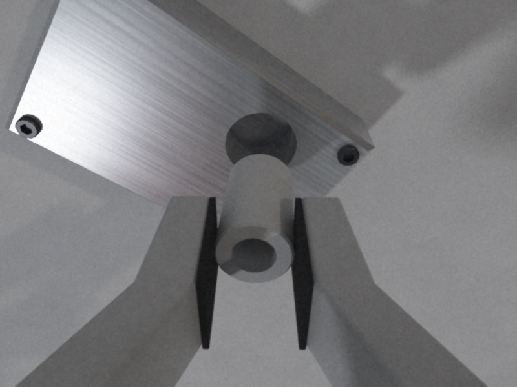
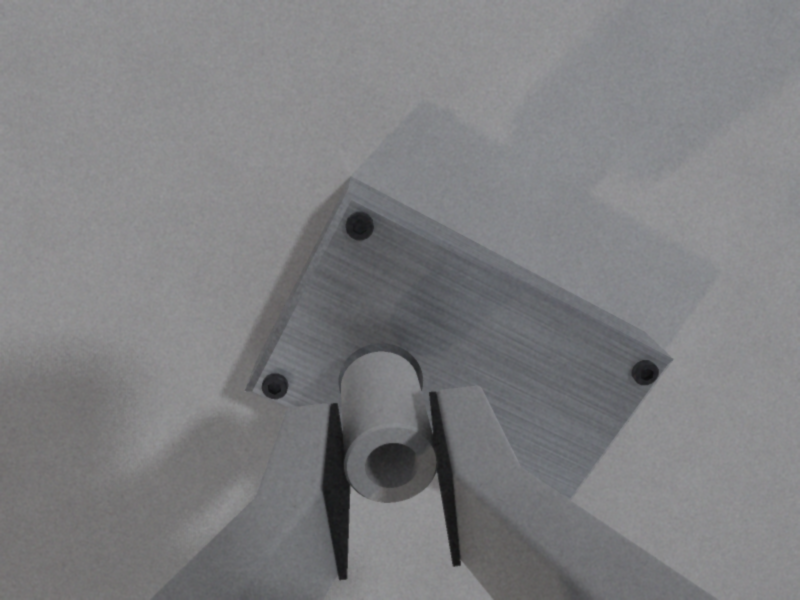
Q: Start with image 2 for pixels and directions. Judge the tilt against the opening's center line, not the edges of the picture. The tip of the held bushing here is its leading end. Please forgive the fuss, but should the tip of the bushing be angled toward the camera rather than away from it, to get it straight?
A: No

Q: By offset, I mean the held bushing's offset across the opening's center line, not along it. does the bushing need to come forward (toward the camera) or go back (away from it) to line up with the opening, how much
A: back, 4.5 mm

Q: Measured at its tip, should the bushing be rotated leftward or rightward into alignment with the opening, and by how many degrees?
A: Rightward, 3.3°

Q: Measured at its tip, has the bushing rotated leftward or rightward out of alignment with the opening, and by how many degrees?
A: Leftward, 3.3°

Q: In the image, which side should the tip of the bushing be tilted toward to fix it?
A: Right
